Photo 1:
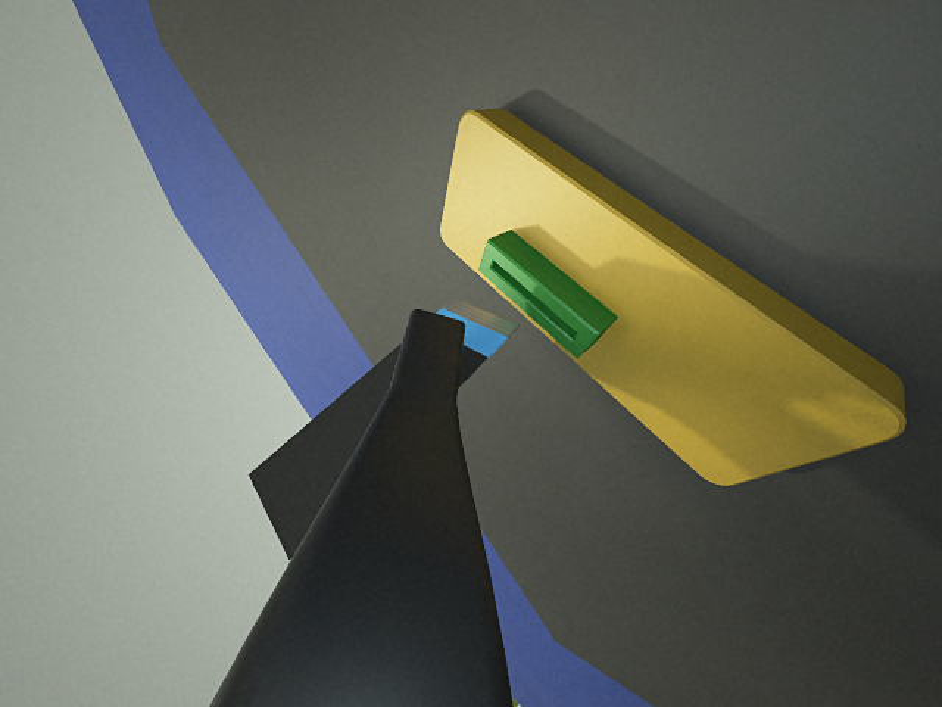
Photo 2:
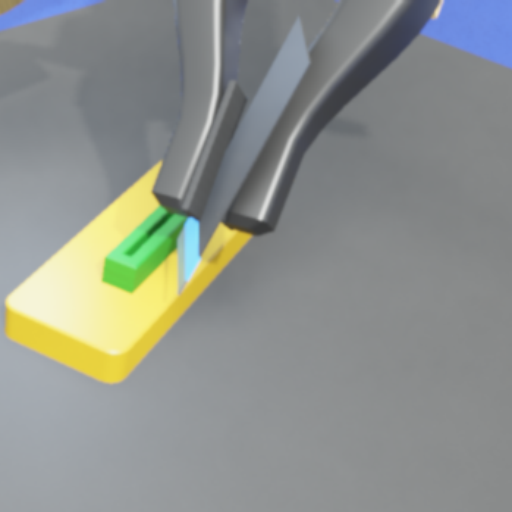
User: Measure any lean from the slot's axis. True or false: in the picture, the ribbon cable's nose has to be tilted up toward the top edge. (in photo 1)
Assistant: False

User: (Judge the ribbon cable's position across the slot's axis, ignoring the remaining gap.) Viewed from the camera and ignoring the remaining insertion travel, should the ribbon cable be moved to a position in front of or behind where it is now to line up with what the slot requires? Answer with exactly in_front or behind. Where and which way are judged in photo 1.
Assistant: in_front

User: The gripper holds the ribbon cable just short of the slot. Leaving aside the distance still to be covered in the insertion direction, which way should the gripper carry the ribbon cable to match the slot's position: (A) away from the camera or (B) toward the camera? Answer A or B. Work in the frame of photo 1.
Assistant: B

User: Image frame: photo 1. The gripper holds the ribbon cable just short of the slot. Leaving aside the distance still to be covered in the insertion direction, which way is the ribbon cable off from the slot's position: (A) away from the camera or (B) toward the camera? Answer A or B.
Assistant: A

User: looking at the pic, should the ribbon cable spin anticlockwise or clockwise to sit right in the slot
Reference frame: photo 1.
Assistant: clockwise

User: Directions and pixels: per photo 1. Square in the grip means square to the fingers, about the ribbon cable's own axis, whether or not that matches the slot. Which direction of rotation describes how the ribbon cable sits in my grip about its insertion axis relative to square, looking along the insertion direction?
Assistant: Counterclockwise

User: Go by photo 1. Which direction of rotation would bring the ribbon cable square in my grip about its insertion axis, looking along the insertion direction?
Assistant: Clockwise

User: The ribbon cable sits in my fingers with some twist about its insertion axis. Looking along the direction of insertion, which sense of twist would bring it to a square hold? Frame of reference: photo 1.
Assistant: Clockwise

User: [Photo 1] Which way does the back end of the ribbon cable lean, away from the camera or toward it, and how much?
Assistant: Away from the camera, 10 degrees.
